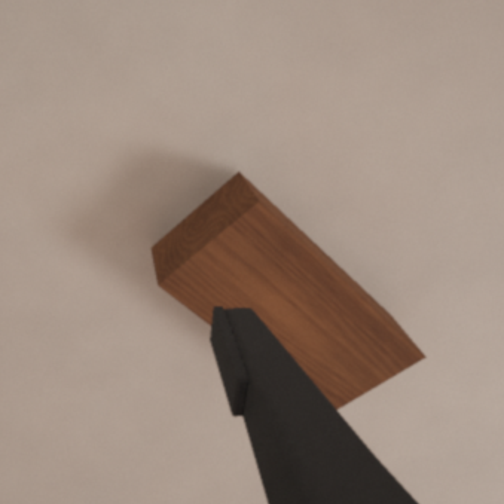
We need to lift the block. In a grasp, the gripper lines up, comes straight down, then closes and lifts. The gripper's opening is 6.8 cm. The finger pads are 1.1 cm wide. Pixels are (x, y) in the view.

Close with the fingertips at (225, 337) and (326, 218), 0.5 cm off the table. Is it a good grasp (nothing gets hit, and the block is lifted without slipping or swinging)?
Yes
